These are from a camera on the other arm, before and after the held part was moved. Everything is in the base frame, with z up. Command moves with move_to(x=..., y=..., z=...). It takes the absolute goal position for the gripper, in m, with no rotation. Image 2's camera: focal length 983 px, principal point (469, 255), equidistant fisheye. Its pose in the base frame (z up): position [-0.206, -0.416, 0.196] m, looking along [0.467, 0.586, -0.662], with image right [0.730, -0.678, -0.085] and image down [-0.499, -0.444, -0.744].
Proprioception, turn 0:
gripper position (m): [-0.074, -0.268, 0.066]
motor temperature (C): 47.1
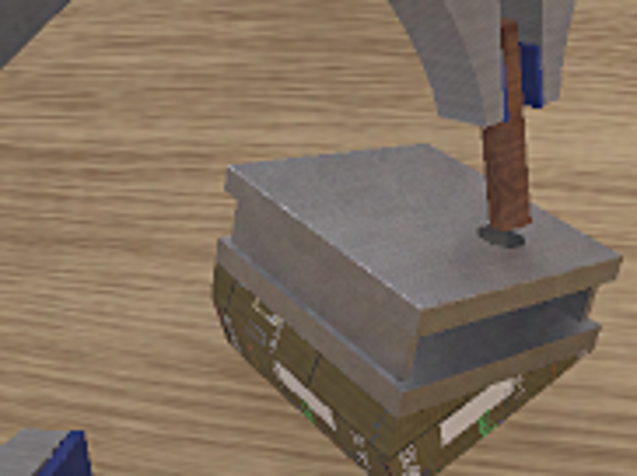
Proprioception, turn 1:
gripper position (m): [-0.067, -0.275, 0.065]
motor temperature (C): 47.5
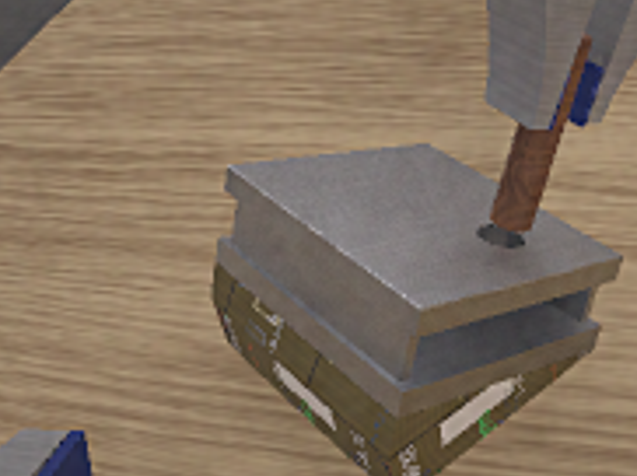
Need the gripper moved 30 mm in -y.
move_to(x=-0.067, y=-0.305, z=0.065)
